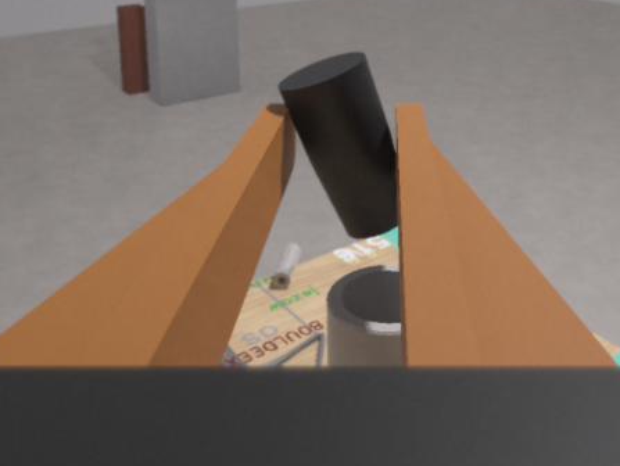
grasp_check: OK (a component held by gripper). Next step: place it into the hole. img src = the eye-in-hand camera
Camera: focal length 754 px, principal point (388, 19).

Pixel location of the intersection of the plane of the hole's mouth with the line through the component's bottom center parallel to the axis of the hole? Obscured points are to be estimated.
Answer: (378, 256)
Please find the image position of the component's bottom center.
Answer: (378, 220)
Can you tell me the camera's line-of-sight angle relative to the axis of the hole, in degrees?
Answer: 59°
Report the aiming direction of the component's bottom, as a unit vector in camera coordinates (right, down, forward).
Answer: [0.33, 0.93, 0.19]
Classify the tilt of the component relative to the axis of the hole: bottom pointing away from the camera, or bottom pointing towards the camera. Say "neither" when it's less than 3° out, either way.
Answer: neither
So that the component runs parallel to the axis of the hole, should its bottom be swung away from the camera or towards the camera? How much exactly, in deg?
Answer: 0°
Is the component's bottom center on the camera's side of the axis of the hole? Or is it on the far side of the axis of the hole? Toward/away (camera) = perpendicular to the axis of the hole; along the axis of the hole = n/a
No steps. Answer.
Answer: far side
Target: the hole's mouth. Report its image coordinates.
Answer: (388, 295)
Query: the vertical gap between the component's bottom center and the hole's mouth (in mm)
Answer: 7.5 mm
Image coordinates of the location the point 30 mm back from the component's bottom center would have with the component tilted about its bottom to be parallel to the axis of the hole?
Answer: (377, 64)
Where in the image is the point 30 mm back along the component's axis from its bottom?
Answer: (322, 73)
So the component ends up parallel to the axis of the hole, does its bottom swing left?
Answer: yes
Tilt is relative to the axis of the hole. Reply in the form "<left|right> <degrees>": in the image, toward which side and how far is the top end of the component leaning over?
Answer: left 19
